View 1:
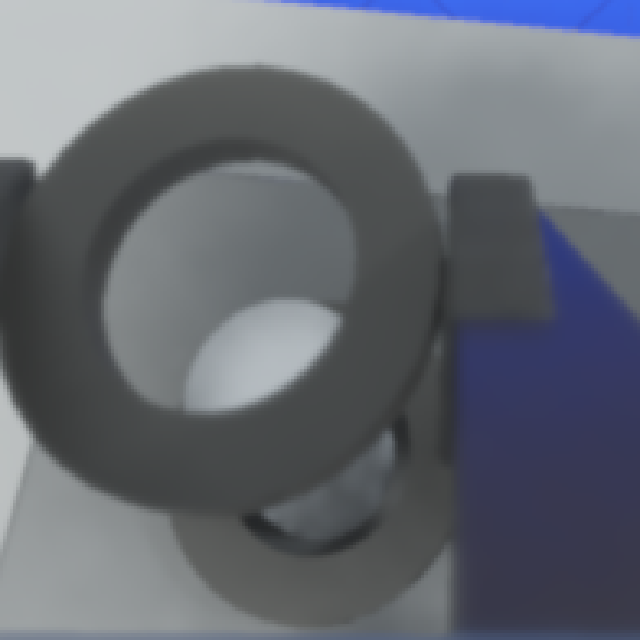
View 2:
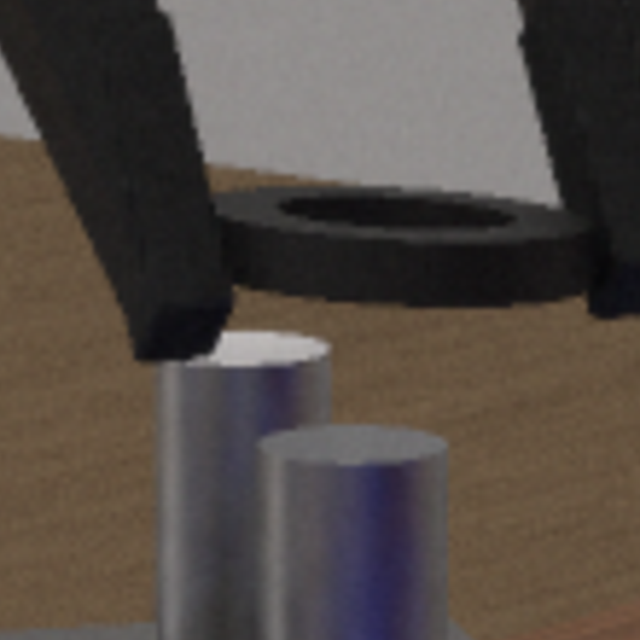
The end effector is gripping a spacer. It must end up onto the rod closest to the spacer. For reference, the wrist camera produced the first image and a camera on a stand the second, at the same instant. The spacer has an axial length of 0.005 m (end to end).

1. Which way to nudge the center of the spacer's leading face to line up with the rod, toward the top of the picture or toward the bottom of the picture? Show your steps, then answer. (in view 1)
Bottom at (235, 286), rod at (278, 392)
Gap along the axis ≈ 15.0 mm
Pushed straight on, it lands at (263, 332)
Its miss has a component of 60.2 px toward the top of the picture
Scale that way ≈ 11.87 px/mm
Offset = 60.2 / 11.87 = 5.1 mm
Answer: Down
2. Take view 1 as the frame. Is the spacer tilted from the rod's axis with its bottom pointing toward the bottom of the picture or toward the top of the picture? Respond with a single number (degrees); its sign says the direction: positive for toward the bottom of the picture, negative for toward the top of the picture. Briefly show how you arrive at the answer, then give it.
Bottom at (235, 286)
10 mm back along its center line: (203, 250)
If it were straight, that would be at (213, 247)
The difference has a component of 2.7 px toward the bottom of the picture
At about 13.97 px/mm, that's 2.7 / 13.97 = 0.2 mm
Its top leans asin(0.2 / 10) = 1° that way, so its bottom points toward the top of the picture
Answer: -1
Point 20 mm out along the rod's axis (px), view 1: (242, 337)
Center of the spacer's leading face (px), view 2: (392, 278)
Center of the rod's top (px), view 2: (352, 444)
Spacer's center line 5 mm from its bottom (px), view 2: (395, 218)
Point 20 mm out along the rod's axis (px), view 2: (351, 210)
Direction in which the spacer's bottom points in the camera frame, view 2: [-0.05, 1.00, 0.03]
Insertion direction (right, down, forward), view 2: [0.01, 1.00, 0.06]
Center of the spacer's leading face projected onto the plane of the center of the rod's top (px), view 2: (393, 454)
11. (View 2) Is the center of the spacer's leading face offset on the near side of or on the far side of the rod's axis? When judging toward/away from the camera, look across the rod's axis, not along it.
Near side
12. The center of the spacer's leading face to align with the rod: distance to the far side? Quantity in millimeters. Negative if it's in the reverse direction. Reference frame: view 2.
4.2
